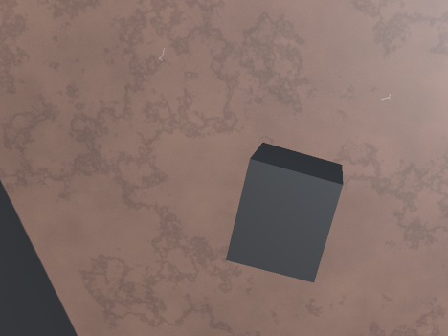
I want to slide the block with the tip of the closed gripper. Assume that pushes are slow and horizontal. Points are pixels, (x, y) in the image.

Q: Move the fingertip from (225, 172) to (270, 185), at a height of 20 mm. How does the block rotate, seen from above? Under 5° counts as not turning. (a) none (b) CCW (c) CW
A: c
